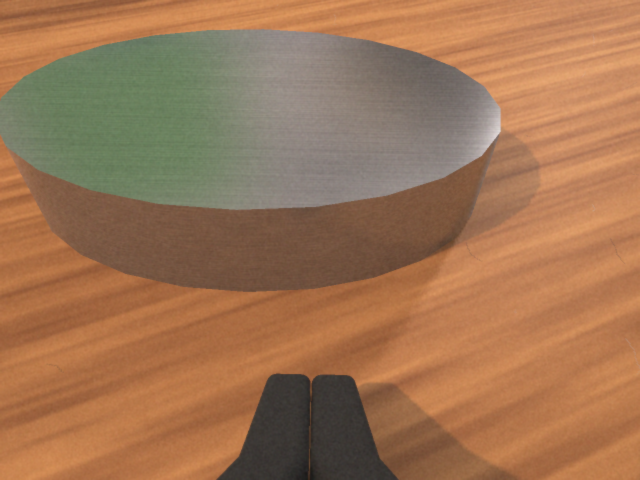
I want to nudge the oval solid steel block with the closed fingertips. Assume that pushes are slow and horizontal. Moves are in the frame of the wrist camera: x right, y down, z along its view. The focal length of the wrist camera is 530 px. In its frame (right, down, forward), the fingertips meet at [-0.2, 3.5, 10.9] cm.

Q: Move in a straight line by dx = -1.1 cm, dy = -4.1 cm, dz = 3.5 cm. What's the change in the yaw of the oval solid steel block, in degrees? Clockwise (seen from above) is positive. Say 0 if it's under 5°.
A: 0

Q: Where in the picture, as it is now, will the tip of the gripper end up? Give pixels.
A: [271, 220]

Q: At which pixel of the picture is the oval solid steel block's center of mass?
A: [256, 148]
